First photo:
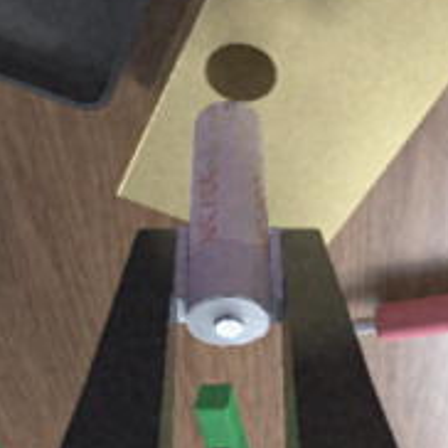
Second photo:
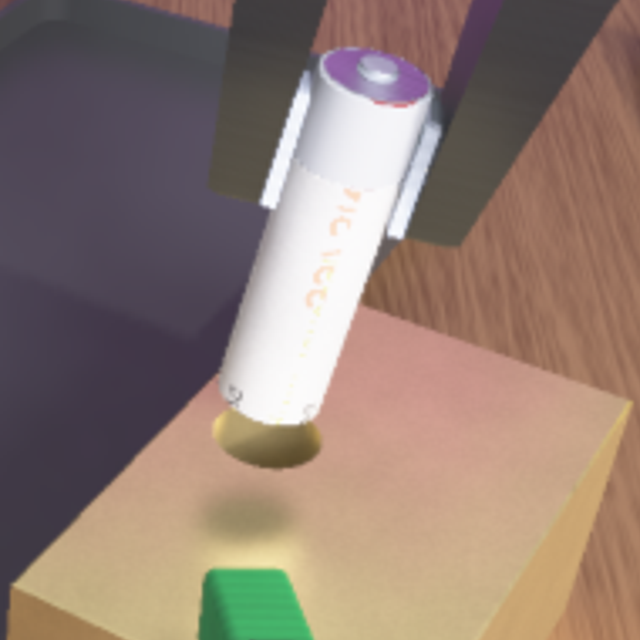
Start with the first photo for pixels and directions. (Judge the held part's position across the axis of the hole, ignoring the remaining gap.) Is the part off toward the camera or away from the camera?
away from the camera
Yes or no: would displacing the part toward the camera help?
Yes
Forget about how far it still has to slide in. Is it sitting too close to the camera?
No
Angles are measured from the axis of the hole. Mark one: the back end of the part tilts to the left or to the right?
right
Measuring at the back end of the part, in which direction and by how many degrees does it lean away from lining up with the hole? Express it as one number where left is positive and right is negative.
-7°
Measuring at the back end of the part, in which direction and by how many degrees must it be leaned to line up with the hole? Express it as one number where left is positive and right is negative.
+7°
